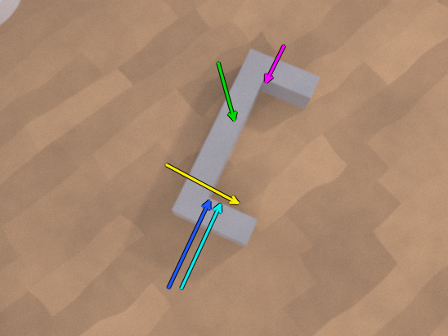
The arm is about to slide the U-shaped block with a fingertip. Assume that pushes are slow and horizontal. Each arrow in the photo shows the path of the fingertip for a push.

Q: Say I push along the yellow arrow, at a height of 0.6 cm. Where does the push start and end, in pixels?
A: From [166, 164] to [237, 202]

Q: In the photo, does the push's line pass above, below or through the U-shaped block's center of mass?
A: Below it

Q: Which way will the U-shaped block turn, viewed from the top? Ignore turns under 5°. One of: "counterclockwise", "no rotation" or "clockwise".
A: counterclockwise
